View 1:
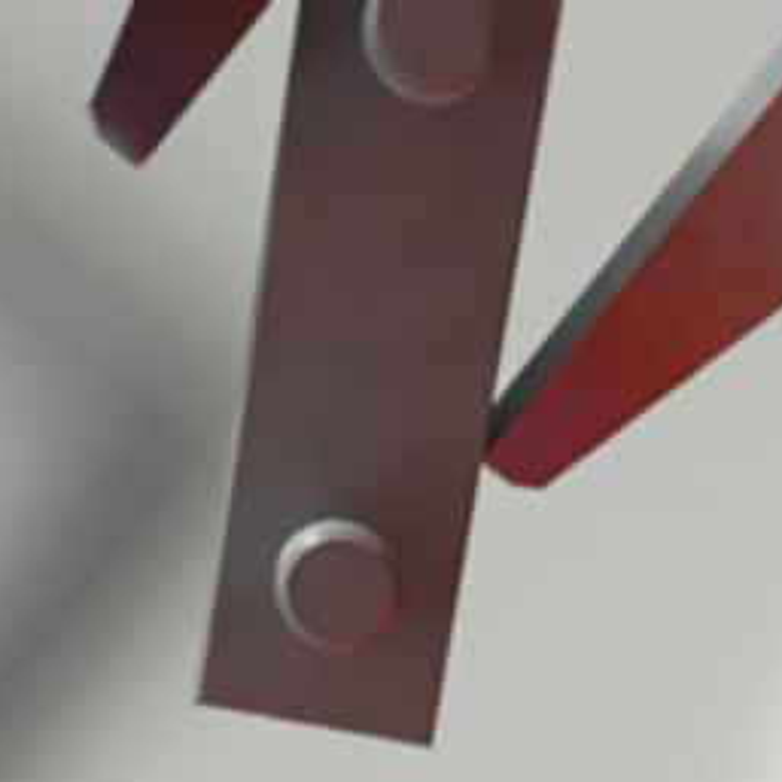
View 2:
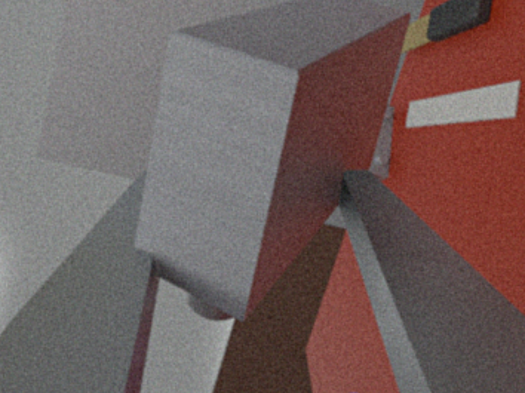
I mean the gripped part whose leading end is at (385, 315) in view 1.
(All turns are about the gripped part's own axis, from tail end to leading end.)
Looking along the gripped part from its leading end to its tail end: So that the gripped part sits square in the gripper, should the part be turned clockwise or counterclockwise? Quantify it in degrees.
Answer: clockwise, 28°
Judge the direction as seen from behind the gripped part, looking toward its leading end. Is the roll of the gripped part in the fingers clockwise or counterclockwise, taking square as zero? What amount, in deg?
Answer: clockwise, 28°
